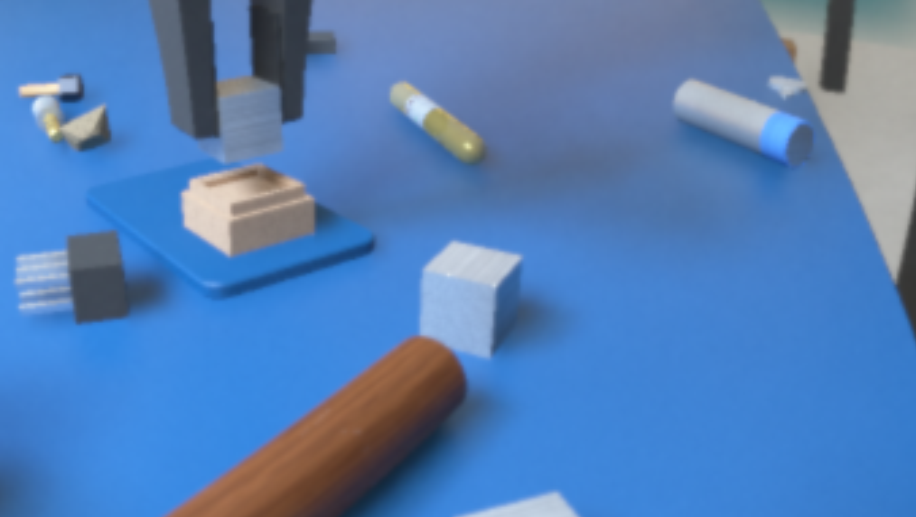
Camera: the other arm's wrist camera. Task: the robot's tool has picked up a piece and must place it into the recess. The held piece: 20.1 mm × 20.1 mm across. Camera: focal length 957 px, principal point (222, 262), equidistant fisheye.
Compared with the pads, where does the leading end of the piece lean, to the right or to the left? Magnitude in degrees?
1° right

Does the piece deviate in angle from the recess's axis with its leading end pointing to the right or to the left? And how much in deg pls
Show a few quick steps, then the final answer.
Leading end at (239, 149)
20 mm back along its center line: (235, 88)
If it were straight, that would be at (236, 88)
The difference has a component of 1.0 px to the left
At about 3.25 px/mm, that's 1.0 / 3.25 = 0.3 mm
Its upper end leans asin(0.3 / 20) = 1° that way, so its leading end points to the right
Answer: 1° right

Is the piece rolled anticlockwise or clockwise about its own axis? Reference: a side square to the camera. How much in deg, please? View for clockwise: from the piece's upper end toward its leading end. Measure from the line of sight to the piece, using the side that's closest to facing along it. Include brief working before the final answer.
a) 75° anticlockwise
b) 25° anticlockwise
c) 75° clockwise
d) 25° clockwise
Across its leading end, its midline runs from (211, 156) to (268, 143)
Square to the camera, that would run from (208, 152) to (271, 147)
So it's rolled about 25° anticlockwise
Answer: b

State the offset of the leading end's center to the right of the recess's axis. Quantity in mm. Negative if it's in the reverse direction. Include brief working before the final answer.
Leading end at (239, 149), recess at (246, 182)
Gap along the axis ≈ 10.8 mm
Pushed straight in, it lands at (241, 181)
Its miss has a component of 4.3 px to the left
Scale that way ≈ 3.14 px/mm
Offset = 4.3 / 3.14 = 1.4 mm
Answer: -1.4

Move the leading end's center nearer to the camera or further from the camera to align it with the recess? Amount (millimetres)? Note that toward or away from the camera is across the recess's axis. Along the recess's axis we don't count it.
Can't tell exactly from this view: somewhere between 5.0 mm nearer and 6.0 mm further. A closer look or another angle would help.
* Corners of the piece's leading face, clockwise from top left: (197, 148), (253, 136), (283, 151), (225, 164)
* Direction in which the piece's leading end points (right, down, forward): [0.07, 0.91, 0.41]
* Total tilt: 1°
